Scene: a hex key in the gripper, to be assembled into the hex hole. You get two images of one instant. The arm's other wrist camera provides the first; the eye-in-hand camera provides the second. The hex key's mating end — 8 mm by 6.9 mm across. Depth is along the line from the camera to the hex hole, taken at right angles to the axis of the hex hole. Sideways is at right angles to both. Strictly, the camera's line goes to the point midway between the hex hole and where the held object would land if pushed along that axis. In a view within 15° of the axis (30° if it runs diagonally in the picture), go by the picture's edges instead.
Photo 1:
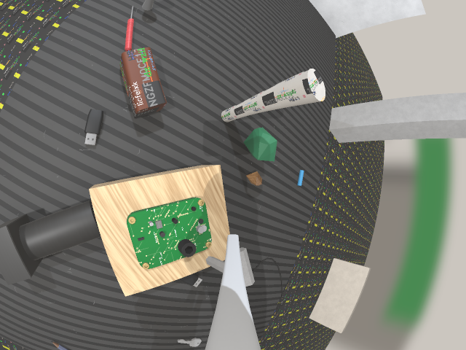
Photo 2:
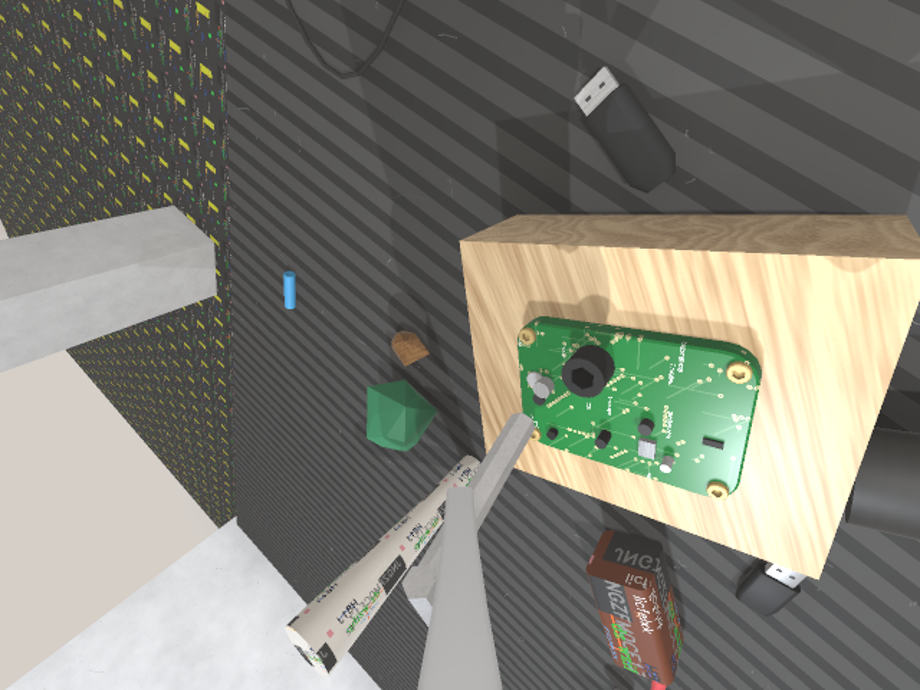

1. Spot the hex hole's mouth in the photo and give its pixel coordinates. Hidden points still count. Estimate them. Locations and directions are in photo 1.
x=189, y=250
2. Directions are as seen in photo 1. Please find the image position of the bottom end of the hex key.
x=209, y=260
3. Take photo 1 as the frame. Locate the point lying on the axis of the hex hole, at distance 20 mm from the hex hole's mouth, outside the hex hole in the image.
x=198, y=258
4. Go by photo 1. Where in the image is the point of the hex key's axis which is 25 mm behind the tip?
x=224, y=267
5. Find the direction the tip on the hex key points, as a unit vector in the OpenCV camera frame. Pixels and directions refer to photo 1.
[-0.51, 0.18, 0.84]
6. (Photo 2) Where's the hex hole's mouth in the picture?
x=582, y=378
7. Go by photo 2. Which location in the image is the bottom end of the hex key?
x=523, y=420
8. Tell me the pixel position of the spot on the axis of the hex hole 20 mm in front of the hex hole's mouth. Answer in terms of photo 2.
x=557, y=410
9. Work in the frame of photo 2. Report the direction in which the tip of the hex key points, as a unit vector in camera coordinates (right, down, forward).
[0.51, -0.62, 0.60]
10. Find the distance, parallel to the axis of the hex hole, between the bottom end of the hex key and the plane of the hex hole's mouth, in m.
0.0291 m
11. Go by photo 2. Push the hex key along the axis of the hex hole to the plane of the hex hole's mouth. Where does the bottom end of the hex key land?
x=564, y=374
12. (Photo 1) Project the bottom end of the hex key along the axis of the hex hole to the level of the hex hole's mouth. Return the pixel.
x=195, y=248
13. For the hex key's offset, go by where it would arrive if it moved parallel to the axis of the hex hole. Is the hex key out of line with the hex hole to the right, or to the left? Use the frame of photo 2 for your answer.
left
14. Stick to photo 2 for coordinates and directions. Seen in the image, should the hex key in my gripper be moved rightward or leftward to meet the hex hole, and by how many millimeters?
Rightward, 5.5 mm
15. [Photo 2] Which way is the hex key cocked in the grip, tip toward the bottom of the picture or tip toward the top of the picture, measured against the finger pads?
up
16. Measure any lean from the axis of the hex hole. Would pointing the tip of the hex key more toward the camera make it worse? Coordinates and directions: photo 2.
Yes
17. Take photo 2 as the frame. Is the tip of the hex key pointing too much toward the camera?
Yes
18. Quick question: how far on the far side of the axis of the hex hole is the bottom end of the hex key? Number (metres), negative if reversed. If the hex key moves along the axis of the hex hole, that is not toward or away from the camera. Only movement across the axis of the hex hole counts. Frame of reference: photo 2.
0.0033
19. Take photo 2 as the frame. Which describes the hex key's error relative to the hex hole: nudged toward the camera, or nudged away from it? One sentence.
It's nudged away from the camera.
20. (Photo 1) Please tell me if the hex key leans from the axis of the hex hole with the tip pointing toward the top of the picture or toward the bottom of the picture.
down
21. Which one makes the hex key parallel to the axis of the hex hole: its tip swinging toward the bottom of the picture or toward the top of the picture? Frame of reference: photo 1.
up
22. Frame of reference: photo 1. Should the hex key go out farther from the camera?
No
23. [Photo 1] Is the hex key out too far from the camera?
Yes
